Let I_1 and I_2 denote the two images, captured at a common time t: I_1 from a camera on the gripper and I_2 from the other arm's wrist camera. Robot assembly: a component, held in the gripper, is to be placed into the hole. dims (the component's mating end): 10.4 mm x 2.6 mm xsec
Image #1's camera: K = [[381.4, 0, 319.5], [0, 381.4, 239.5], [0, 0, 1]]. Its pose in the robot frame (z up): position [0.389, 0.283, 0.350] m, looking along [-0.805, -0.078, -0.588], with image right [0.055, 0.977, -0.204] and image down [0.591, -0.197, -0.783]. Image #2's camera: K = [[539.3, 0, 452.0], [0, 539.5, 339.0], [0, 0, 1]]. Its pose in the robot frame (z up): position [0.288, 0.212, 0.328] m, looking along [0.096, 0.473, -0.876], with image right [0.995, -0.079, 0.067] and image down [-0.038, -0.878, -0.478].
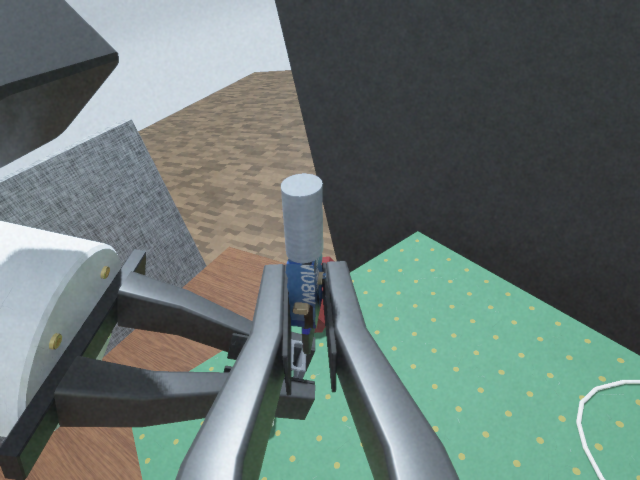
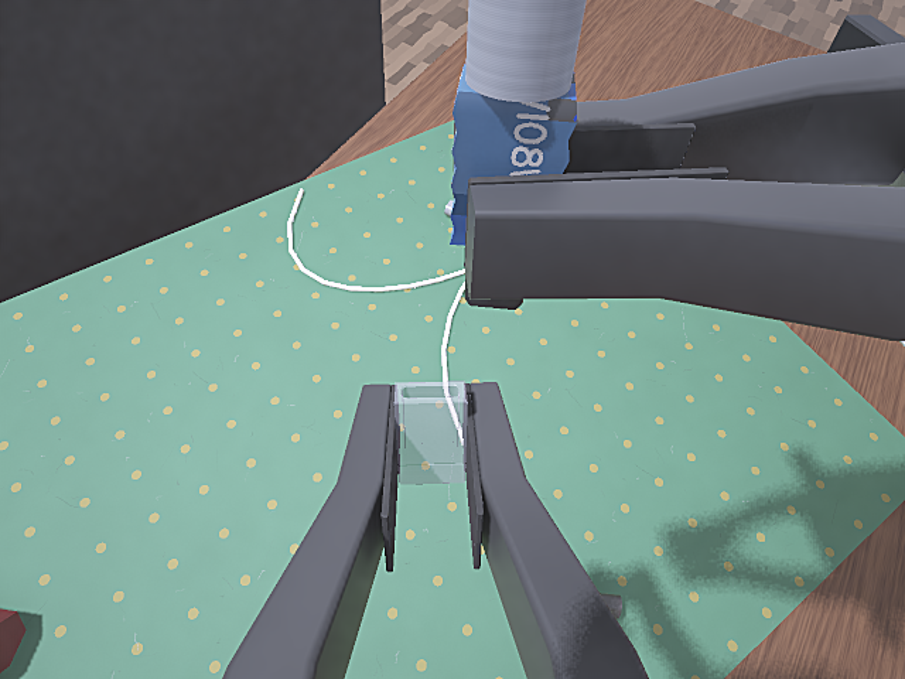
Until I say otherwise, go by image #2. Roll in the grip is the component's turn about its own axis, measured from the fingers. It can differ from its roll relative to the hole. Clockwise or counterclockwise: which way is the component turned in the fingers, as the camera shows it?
clockwise

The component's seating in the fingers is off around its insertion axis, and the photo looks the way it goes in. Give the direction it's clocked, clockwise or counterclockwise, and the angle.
clockwise, 12°

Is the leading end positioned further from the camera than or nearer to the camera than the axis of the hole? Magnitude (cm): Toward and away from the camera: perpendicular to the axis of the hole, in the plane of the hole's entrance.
Nearer, 0.01 cm

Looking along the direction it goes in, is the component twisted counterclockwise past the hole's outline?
No.

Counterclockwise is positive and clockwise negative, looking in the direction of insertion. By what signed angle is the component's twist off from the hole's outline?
-9°

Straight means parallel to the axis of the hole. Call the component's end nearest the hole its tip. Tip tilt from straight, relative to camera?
17° away from the camera.

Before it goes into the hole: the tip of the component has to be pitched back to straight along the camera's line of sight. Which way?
Toward the lens
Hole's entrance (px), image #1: x=298, y=354
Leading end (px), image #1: x=309, y=343
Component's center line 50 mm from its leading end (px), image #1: x=303, y=217
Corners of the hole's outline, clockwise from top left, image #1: x=294, y=342, x=303, y=343, x=302, y=367, x=293, y=366
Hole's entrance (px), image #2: x=430, y=390
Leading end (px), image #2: x=493, y=303
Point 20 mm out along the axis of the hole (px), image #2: x=429, y=304
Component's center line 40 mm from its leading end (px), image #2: x=518, y=78
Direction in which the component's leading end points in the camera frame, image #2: [-0.02, 0.64, 0.77]
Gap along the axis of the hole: 2.05 cm
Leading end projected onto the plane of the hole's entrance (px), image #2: x=487, y=392
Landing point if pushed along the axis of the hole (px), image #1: x=294, y=379

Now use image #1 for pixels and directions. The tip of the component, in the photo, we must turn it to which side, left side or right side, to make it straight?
left

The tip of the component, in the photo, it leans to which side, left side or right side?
right
